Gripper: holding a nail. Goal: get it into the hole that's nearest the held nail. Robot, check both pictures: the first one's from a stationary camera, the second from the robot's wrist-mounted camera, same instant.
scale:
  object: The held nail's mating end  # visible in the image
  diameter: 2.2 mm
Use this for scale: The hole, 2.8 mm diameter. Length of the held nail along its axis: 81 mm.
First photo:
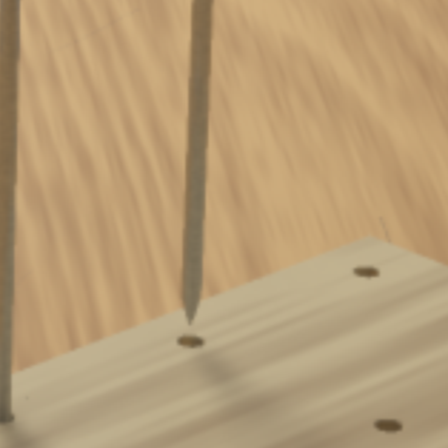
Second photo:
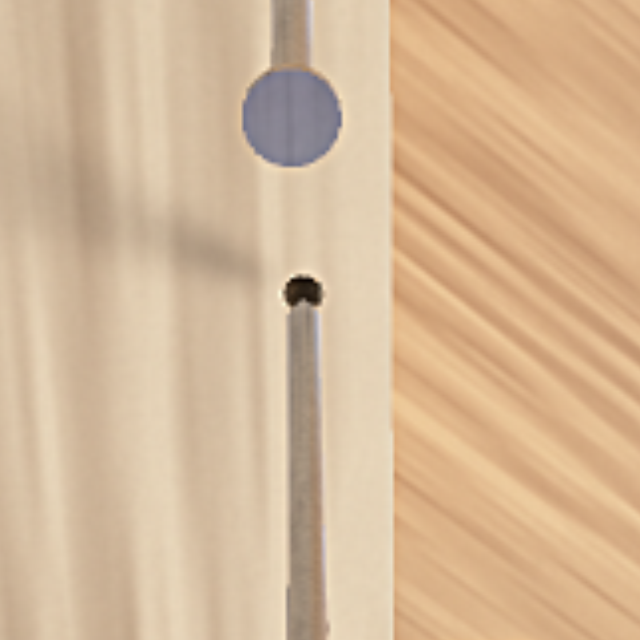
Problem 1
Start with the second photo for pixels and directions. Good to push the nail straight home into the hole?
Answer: Yes. It's lined up and straight, so push it straight in.
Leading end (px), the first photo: (190, 324)
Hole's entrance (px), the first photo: (191, 341)
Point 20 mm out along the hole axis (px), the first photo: (198, 165)
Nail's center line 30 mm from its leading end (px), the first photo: (200, 57)
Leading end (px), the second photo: (303, 301)
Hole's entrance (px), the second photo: (302, 294)
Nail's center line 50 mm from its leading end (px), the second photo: (307, 618)
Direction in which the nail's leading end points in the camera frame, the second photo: [0.00, -0.47, 0.88]
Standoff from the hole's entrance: 1.9 mm
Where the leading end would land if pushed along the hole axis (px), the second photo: (303, 292)
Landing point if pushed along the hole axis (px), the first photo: (189, 341)
